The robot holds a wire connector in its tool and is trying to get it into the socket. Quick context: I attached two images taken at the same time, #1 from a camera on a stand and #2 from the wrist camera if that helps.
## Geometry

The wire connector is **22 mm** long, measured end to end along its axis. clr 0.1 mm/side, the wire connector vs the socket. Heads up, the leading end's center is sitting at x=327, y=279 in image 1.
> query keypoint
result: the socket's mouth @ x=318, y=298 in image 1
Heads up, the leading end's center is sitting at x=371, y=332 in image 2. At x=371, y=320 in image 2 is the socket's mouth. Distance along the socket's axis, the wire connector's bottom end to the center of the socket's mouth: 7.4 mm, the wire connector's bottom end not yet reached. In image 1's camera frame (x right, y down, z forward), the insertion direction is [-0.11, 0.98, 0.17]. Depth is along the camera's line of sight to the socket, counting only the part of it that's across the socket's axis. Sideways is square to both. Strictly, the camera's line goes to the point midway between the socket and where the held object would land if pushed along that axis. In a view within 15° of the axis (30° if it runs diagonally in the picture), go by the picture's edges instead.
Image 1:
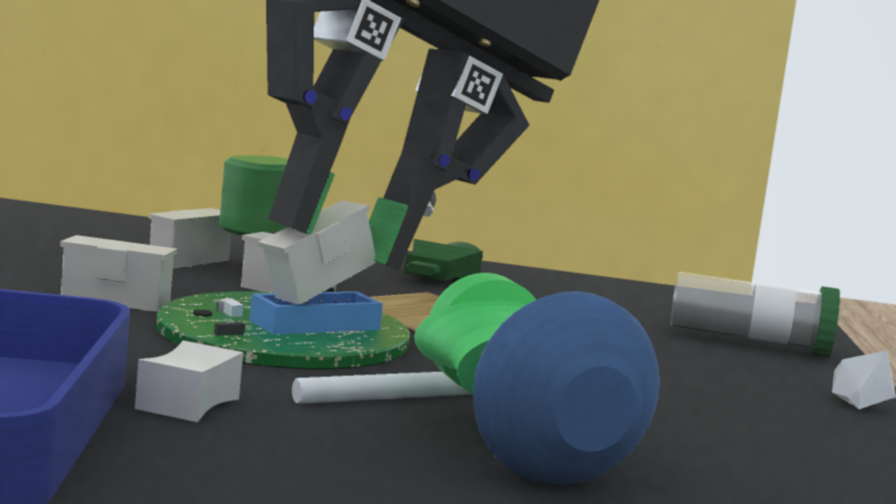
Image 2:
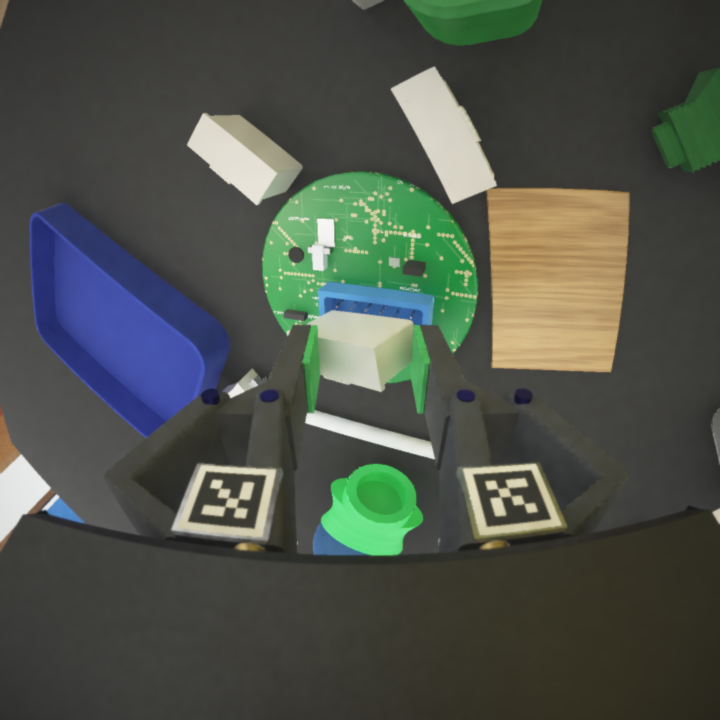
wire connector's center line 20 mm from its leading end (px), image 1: x=315, y=229
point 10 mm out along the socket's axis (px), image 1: x=320, y=272
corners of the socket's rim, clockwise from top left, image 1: x=260, y=295, x=354, y=292, x=374, y=302, x=278, y=305
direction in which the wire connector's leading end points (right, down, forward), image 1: [0.17, 0.91, 0.38]
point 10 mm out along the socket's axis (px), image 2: x=363, y=332
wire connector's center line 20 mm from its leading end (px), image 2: x=334, y=356
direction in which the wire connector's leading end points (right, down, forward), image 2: [0.64, -0.44, 0.63]
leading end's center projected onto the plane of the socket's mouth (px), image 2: x=377, y=323
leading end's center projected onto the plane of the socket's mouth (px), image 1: x=325, y=299

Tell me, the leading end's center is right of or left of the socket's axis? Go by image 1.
right

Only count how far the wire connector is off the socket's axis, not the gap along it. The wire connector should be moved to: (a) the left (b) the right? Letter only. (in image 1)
a

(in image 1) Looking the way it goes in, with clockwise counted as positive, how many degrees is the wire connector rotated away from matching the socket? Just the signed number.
-12

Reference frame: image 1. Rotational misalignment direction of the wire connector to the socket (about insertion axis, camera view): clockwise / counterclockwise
counterclockwise

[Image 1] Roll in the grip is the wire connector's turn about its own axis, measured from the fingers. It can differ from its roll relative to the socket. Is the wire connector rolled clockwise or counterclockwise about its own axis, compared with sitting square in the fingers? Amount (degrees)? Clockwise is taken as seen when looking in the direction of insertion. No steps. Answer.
counterclockwise, 13 deg

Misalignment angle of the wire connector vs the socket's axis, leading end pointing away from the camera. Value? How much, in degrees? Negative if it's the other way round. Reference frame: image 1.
12

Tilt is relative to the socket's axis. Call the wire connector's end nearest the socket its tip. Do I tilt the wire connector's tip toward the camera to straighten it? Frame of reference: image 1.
Yes.

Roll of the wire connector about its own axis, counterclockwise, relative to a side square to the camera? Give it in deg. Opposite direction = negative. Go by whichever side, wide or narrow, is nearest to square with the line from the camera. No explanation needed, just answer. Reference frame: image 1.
36

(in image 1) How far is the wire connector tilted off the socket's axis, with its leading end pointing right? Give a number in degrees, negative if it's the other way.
17

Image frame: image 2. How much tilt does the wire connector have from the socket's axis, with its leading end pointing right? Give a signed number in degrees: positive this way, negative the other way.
17

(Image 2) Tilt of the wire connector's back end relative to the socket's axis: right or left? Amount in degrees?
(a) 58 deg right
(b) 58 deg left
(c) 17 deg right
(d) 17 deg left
d
